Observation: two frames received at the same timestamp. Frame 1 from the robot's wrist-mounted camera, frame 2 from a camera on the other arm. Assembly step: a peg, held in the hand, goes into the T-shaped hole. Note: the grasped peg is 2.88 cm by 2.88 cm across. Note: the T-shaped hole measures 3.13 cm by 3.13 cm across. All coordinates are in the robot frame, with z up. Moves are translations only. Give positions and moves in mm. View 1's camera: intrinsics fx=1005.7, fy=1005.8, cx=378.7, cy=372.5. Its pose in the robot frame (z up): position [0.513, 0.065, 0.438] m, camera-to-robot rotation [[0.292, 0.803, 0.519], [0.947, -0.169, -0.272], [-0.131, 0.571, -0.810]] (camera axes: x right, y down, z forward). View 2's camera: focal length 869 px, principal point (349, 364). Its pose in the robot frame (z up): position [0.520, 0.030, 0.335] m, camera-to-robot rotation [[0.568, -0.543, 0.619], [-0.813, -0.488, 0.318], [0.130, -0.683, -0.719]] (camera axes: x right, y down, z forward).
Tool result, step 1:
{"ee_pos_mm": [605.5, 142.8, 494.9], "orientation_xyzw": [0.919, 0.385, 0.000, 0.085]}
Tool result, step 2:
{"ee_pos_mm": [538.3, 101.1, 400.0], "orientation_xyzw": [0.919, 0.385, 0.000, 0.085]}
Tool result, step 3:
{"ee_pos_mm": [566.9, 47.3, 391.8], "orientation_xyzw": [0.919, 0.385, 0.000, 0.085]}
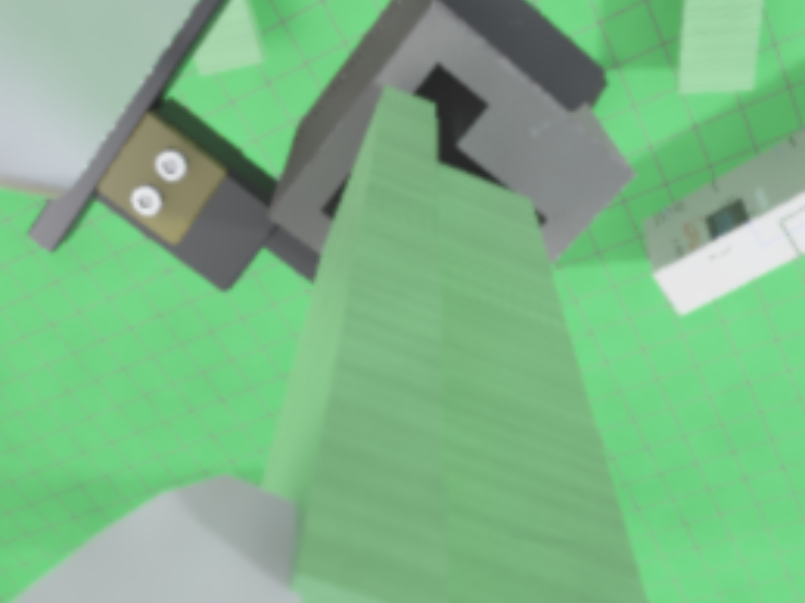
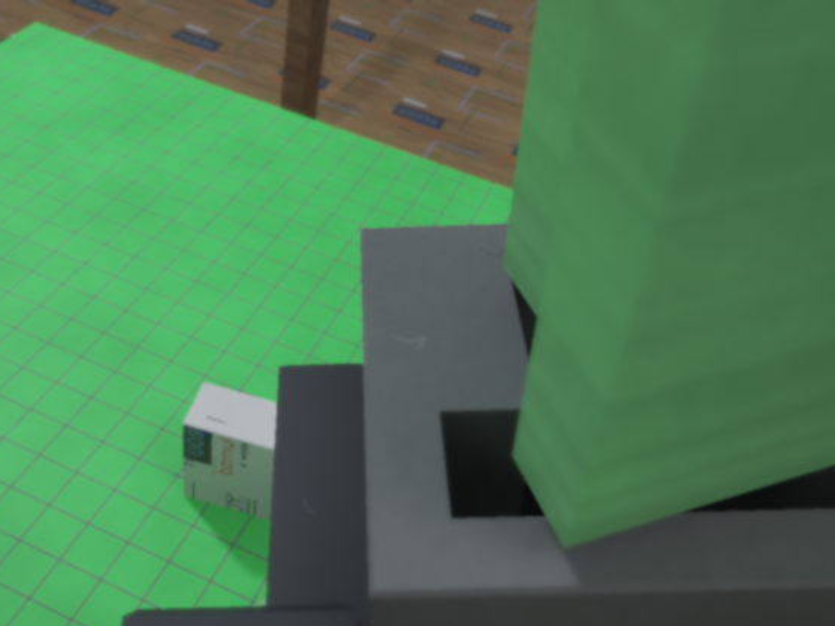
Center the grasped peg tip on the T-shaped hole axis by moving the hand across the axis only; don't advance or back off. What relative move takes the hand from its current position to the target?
[1.2, 2.3, -0.2]
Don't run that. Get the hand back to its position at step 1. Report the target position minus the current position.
[38.6, 95.5, 103.1]
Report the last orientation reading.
[0.919, 0.385, 0.000, 0.085]
